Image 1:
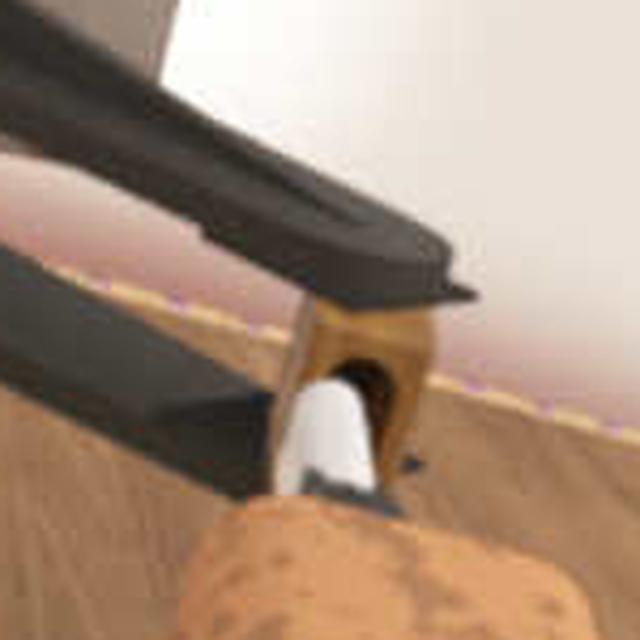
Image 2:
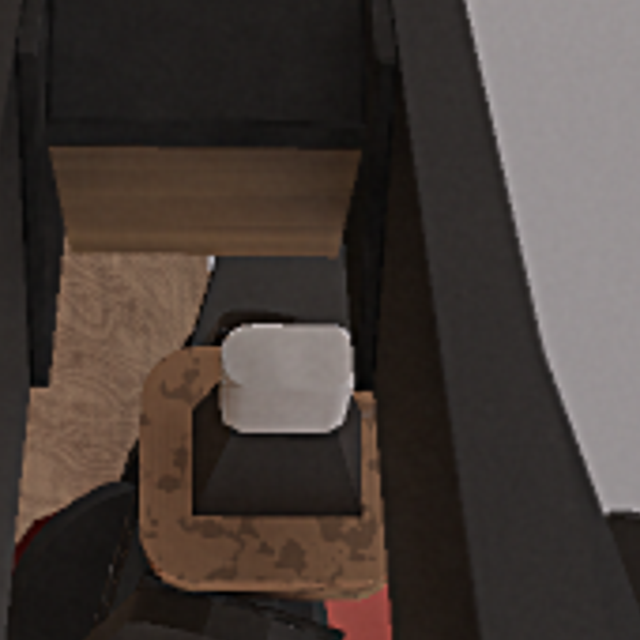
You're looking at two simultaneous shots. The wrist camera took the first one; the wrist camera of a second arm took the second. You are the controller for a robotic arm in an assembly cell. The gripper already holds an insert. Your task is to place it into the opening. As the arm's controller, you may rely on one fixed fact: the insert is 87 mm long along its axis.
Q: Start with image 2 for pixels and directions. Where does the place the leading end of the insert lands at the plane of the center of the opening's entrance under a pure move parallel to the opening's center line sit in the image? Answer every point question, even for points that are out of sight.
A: [309, 249]
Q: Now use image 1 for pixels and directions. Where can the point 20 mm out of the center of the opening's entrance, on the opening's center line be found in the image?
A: [353, 499]
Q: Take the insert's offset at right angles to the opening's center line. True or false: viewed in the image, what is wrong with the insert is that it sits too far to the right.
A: False
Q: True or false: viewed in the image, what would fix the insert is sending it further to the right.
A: True
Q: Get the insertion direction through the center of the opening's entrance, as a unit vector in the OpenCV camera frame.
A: [-0.03, -0.46, 0.89]
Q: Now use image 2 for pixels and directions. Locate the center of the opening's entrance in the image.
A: [205, 172]
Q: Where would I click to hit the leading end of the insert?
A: [289, 356]
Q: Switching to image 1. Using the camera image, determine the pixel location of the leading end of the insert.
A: [317, 444]
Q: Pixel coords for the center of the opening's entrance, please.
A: [351, 421]
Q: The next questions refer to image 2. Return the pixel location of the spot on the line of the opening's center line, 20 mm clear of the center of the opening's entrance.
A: [203, 259]
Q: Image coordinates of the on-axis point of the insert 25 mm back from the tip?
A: [282, 413]
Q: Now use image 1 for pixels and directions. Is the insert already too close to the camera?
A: Yes
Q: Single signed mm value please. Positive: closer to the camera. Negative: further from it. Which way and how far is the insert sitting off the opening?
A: 7.5
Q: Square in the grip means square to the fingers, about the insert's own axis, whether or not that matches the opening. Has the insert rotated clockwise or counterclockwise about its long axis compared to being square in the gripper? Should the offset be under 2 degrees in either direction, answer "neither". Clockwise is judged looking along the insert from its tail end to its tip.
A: Clockwise
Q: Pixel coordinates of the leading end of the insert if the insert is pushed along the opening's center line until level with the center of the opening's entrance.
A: [318, 336]
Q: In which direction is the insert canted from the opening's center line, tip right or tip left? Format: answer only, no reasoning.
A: Left
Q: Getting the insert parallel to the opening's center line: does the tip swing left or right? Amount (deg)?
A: Right, 2 degrees
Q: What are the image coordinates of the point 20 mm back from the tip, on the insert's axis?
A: [327, 537]
